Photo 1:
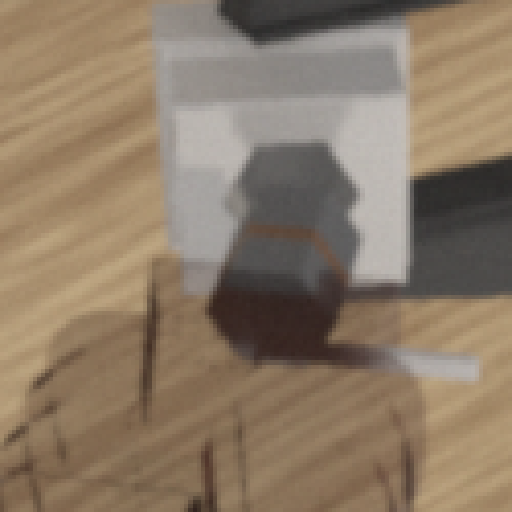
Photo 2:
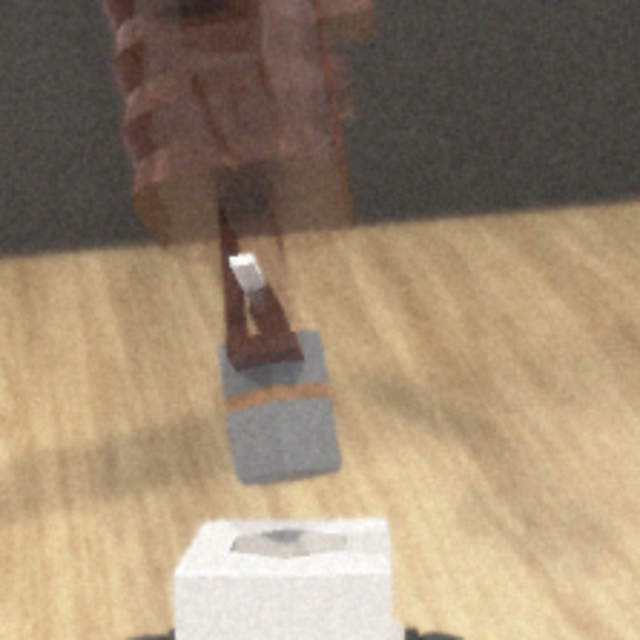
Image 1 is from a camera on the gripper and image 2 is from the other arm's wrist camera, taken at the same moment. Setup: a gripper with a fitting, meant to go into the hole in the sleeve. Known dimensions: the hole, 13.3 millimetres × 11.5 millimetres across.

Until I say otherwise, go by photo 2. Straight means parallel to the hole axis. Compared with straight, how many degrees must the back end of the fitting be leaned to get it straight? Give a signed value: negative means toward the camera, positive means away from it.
-17°
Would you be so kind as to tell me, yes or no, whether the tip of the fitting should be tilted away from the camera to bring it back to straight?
Yes
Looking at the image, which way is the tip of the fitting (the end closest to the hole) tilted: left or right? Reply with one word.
right
